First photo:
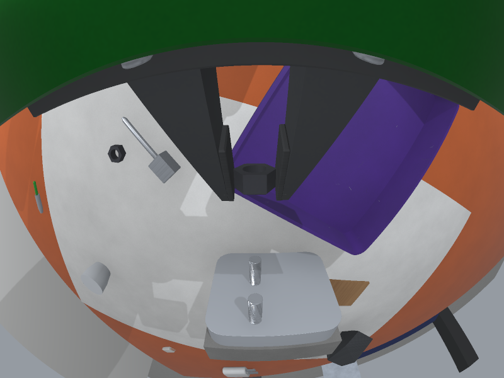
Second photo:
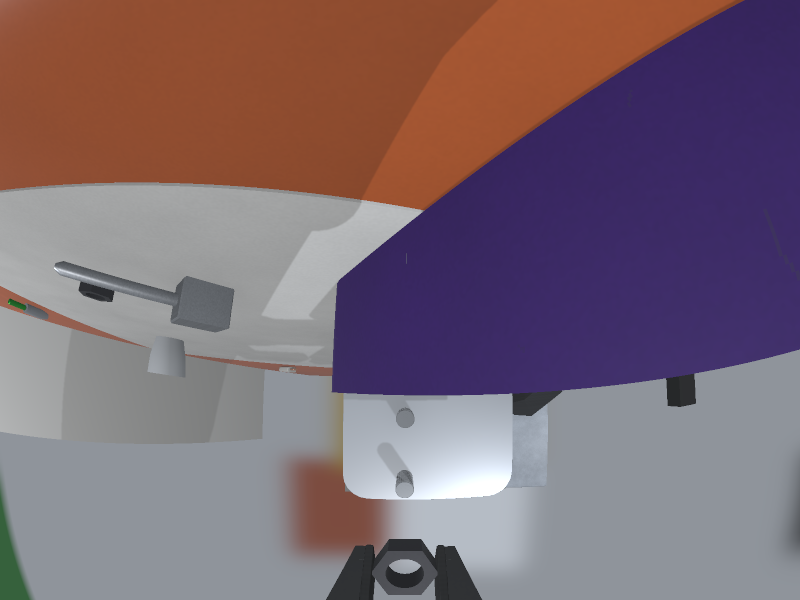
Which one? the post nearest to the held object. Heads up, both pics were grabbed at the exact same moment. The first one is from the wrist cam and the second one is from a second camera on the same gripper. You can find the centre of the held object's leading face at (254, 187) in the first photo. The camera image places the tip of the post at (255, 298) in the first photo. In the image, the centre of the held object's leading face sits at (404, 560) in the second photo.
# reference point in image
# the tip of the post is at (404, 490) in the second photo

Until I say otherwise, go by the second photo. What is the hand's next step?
It's lined up and straight, so guide it straight on.
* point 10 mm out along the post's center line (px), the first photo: (255, 286)
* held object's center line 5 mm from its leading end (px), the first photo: (254, 173)
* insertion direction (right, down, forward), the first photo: [0.01, 0.92, 0.39]
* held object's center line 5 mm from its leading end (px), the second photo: (404, 570)
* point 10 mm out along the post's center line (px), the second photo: (404, 497)
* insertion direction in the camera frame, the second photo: [0.01, 0.28, 0.96]
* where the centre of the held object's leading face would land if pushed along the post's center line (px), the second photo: (404, 490)
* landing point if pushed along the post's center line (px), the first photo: (255, 298)
